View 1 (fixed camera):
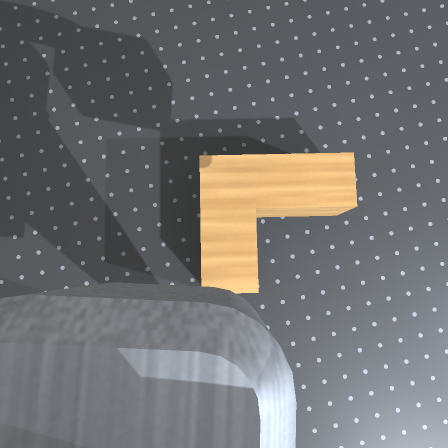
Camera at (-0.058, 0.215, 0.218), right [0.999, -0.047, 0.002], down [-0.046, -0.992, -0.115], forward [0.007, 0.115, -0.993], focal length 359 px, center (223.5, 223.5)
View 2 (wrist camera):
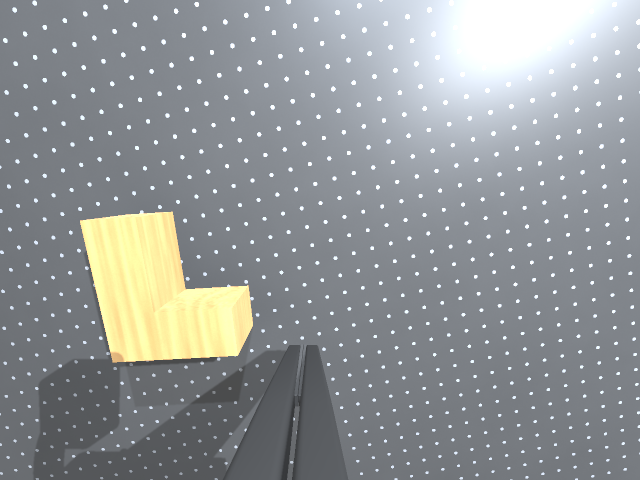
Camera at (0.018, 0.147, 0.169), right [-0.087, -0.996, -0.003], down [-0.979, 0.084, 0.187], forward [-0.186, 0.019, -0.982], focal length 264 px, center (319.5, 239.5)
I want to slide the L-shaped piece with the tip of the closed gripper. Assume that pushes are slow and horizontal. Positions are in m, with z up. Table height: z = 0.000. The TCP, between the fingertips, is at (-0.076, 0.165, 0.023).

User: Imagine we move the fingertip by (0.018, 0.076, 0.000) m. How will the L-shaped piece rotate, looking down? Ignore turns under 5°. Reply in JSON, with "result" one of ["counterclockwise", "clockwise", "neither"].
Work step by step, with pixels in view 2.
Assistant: The push goes from (303, 348) to (175, 331).
In view 2, it goes mostly left.
The center of mass is at (167, 295). Projected to the push's height, it's at (161, 299).
The push's line passes below the center of mass.
Pushing left, below the center of mass, turns it clockwise.
Answer: {"result": "clockwise"}
